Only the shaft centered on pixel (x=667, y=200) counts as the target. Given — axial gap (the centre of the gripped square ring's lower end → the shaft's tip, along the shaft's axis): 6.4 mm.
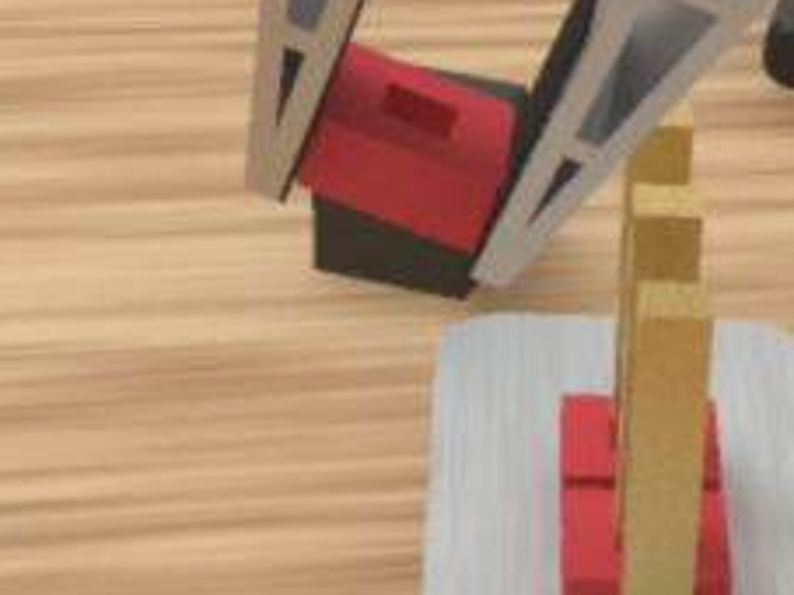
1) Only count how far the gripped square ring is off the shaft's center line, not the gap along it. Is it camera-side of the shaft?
Yes.
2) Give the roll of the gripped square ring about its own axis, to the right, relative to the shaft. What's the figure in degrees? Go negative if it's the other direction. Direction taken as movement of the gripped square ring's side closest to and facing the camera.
-3
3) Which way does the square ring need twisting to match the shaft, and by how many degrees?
Counterclockwise, 3°
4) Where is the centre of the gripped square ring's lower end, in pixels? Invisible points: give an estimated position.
(393, 177)
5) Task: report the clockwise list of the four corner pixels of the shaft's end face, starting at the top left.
(632, 183), (700, 186), (703, 217), (634, 214)
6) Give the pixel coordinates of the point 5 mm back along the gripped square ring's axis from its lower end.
(408, 139)
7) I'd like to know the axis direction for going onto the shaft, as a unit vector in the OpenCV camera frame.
[-0.05, 0.80, 0.59]
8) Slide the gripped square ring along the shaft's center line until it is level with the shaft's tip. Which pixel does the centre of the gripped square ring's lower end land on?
(393, 228)
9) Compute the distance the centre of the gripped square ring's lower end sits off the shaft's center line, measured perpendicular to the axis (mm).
33.1
